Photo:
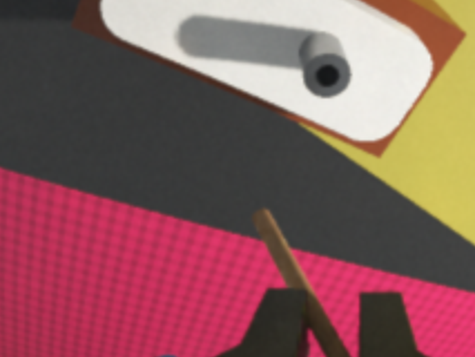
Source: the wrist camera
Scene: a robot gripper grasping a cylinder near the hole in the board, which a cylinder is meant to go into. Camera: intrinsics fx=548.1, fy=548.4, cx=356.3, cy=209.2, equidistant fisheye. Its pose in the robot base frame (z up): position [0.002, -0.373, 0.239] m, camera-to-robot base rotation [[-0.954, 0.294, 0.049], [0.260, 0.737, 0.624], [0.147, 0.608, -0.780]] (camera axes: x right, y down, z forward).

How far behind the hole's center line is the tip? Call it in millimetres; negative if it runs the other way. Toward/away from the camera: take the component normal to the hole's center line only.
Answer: 30.9
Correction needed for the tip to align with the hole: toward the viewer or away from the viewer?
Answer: toward
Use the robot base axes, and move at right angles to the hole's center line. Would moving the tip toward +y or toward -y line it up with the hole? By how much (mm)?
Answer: -y, 25.4 mm
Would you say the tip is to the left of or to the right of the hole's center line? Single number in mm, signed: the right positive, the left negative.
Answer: -18.7
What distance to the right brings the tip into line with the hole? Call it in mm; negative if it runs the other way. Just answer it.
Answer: 18.7
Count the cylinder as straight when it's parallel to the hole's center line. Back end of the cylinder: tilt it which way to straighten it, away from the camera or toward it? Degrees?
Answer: Toward the camera, 8.0°
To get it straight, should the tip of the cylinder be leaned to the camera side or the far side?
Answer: Lean it 8.0° to the far side.
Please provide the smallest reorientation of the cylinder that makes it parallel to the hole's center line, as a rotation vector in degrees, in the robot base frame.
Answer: [12, 16, 0]
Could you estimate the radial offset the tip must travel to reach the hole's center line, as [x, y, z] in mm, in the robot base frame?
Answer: [-25.7, -25.4, 0.0]
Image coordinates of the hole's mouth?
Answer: x=327, y=76
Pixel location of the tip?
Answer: x=260, y=216
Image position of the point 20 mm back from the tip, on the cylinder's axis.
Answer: x=292, y=275
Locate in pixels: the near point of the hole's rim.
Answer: x=326, y=64
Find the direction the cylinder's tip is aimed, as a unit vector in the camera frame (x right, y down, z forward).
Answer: [-0.46, -0.64, 0.62]
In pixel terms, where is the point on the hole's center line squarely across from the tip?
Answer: x=331, y=93
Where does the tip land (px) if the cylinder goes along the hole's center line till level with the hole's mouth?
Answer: x=260, y=194
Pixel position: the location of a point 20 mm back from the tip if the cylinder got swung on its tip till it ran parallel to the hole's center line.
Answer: x=262, y=273
